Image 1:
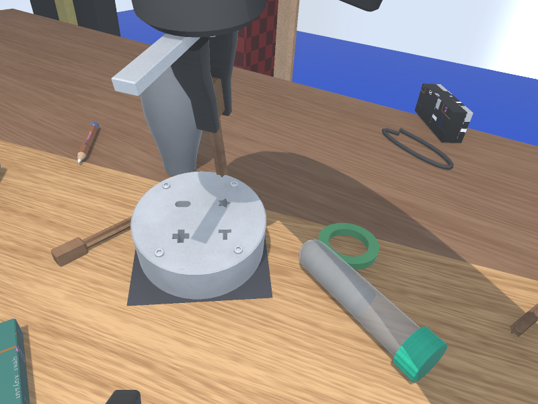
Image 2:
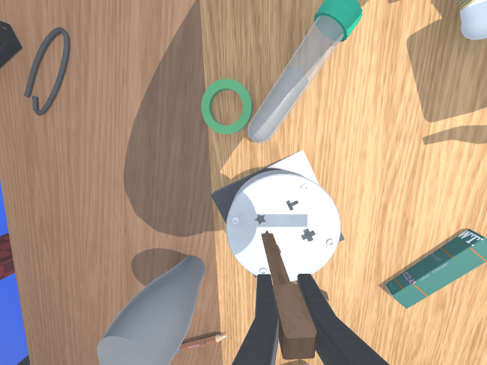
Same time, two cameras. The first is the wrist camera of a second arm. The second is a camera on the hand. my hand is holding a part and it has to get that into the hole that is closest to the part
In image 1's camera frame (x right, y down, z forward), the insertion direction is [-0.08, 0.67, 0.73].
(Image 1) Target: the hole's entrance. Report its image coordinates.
(223, 203)
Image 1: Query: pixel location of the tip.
(222, 173)
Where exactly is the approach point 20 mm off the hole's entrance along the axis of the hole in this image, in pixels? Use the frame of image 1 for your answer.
(223, 184)
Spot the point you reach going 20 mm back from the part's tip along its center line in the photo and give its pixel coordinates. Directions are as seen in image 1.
(219, 152)
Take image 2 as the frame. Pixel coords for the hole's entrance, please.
(260, 219)
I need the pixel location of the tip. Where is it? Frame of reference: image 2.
(266, 235)
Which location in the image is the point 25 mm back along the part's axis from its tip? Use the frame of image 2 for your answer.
(273, 257)
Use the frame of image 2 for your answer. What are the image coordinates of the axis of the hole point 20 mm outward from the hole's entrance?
(261, 228)
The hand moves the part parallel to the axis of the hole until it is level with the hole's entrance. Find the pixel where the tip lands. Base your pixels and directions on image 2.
(263, 218)
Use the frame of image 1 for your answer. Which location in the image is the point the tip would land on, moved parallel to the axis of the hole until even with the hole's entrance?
(223, 205)
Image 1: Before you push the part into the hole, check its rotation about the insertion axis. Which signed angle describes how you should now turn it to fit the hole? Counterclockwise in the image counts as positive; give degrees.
+26°
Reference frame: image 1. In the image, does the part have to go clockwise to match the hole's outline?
No.
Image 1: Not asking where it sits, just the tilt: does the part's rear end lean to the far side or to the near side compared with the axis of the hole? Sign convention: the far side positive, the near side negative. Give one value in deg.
-2
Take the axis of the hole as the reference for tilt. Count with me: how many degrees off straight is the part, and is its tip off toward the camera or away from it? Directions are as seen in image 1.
2 degrees, away from the camera.
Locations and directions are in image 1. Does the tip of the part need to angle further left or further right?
Further left
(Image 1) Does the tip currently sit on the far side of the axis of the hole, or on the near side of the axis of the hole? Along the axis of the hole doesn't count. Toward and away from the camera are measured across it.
near side
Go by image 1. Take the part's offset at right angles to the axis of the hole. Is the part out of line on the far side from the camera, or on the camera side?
On the camera side, 2.9 mm.
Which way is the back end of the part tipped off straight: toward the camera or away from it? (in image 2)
The back end is tipped away from the camera.
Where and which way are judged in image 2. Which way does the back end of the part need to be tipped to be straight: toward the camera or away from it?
The back end needs to be tipped toward the camera.
